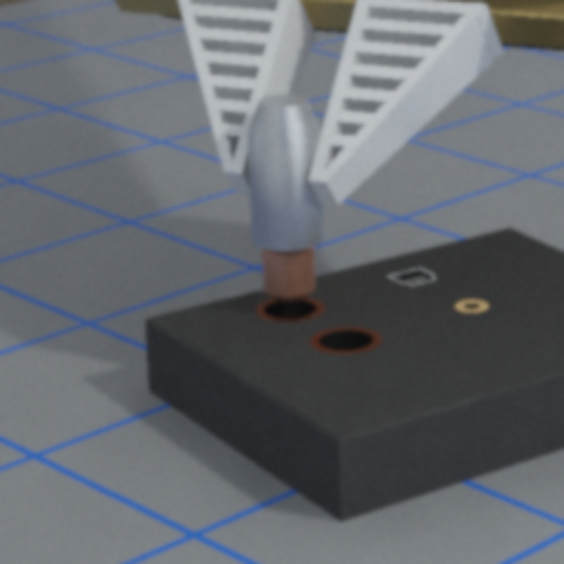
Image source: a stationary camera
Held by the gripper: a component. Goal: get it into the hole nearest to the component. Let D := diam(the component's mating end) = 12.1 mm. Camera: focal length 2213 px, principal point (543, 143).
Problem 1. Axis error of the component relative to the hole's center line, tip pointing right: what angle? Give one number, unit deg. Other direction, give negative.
0.1
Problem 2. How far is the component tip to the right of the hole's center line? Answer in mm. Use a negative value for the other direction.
0
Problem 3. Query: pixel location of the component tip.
(289, 295)
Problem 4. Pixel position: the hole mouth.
(290, 309)
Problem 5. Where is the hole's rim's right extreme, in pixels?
(317, 308)
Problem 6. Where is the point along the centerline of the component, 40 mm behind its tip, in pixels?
(284, 131)
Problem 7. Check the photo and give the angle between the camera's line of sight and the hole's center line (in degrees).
68.6°
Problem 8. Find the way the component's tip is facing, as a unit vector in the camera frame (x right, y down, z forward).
[0.00, 0.96, 0.30]
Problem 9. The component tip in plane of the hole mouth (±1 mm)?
No
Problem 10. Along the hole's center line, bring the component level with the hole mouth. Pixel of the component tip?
(290, 309)
